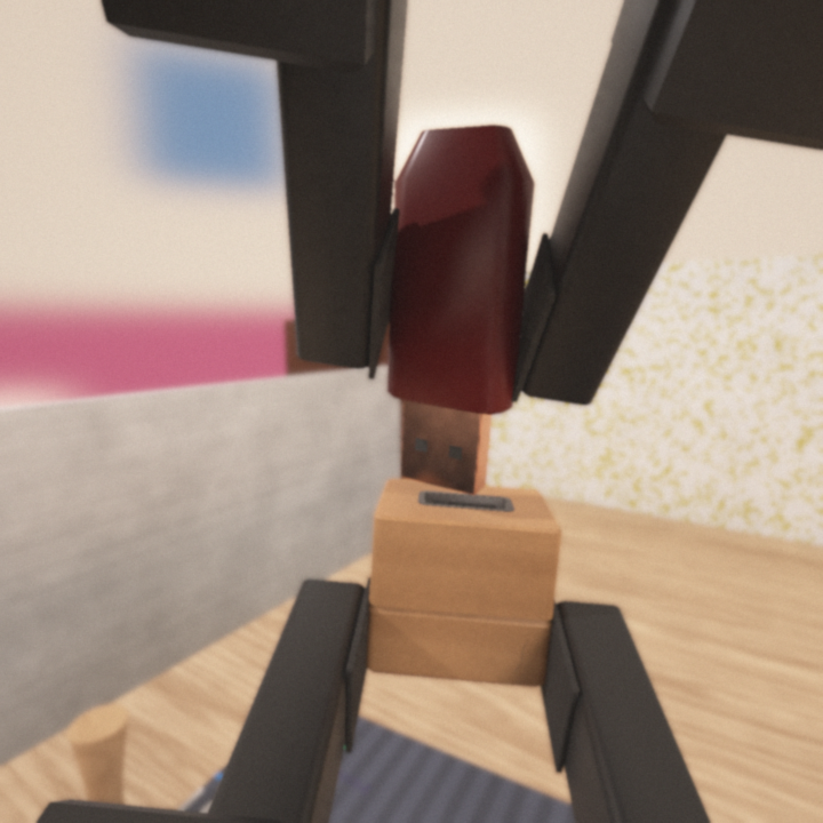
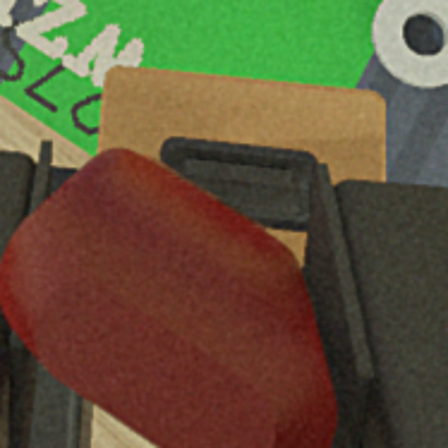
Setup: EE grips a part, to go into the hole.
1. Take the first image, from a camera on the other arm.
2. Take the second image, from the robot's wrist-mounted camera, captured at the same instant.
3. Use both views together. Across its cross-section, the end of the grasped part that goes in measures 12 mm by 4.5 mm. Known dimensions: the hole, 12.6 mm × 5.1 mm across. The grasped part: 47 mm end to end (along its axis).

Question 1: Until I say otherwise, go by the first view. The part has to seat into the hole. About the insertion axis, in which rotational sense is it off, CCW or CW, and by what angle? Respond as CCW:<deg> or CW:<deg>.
CW:24
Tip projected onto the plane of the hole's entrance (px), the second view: x=193, y=209
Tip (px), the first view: x=442, y=481
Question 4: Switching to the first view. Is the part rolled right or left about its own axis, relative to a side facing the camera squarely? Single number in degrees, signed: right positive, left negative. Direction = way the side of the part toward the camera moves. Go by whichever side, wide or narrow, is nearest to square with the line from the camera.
-24
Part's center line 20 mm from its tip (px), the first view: x=451, y=345
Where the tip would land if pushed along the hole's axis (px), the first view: x=440, y=504
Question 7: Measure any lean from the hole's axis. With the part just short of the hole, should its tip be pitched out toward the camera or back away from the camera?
Out toward the camera
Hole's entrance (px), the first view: x=465, y=501
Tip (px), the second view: x=192, y=212
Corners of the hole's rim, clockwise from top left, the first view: x=424, y=492, x=505, y=498, x=509, y=510, x=423, y=503
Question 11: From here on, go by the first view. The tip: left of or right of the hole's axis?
Left
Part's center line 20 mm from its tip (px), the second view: x=181, y=260
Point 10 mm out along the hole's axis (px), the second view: x=239, y=188
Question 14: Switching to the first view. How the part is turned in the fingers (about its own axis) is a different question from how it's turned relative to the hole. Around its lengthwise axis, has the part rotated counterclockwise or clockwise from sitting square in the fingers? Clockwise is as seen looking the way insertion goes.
Clockwise
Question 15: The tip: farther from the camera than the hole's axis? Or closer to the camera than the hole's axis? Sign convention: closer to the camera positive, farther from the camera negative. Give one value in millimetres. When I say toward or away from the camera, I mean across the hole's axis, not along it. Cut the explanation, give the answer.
2.8
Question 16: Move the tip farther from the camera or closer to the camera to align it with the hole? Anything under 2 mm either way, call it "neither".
Farther
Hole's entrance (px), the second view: x=237, y=183
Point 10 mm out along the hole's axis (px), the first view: x=470, y=436
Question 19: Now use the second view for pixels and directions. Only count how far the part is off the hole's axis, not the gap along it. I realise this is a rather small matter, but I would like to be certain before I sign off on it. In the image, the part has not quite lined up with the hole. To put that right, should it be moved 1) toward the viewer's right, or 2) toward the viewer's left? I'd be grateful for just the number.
1
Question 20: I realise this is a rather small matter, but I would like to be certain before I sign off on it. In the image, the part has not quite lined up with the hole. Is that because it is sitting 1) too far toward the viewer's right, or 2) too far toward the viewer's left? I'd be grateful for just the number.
2
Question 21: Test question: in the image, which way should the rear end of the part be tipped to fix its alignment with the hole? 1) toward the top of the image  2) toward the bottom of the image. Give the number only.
1
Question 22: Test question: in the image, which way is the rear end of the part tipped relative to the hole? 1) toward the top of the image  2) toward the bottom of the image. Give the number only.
2
